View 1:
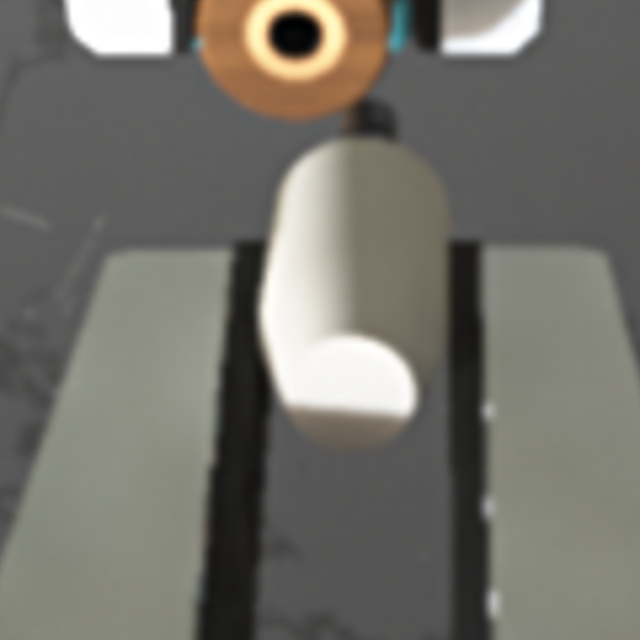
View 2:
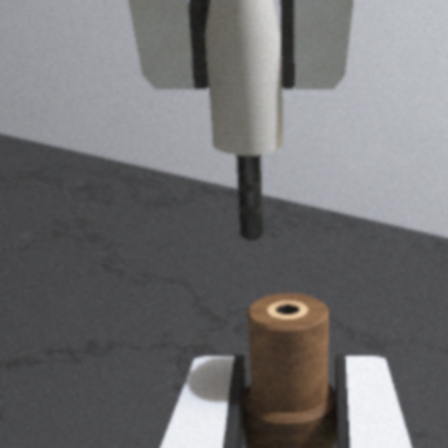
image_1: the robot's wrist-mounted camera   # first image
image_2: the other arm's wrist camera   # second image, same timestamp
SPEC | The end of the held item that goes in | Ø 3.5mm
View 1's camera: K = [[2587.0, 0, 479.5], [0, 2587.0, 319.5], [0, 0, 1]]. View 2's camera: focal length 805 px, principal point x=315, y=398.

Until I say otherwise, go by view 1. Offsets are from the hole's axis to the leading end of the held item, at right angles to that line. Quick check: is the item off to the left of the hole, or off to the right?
It's off to the right.
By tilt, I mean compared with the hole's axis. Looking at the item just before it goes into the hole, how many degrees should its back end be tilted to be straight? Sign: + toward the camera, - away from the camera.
-4°
